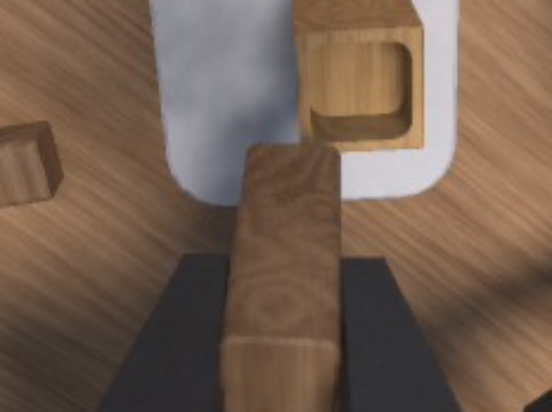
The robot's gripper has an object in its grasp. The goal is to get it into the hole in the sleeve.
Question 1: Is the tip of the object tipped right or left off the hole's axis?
right

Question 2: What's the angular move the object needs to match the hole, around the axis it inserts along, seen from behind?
4.3 degrees counterclockwise

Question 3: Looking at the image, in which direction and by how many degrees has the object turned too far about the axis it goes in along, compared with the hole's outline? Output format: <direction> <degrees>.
clockwise 4.3

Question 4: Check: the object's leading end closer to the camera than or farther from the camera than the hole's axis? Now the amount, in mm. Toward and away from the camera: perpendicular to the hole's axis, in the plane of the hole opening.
farther, 9.8 mm

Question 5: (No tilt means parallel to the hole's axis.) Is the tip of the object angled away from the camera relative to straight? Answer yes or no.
no

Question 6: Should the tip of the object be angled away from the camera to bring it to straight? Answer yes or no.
yes

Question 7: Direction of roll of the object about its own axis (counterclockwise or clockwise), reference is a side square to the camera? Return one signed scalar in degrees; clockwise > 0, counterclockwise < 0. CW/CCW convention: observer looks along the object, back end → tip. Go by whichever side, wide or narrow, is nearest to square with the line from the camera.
-2.1

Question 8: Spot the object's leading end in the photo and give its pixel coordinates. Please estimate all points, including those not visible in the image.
(293, 180)

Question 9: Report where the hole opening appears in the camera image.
(361, 92)

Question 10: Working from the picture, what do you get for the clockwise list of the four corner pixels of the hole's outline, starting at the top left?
(307, 44), (412, 39), (412, 138), (311, 143)

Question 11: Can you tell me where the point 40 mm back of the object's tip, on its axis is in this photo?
(280, 362)

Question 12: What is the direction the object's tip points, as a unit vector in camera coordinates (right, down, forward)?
[0.03, -0.61, 0.79]

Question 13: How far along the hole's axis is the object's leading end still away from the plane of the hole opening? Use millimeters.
10.3 mm

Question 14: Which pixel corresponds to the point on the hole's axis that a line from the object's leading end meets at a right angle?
(365, 113)

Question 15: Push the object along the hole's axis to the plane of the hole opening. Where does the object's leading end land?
(292, 156)

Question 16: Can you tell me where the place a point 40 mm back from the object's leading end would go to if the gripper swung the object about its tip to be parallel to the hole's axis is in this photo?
(295, 306)
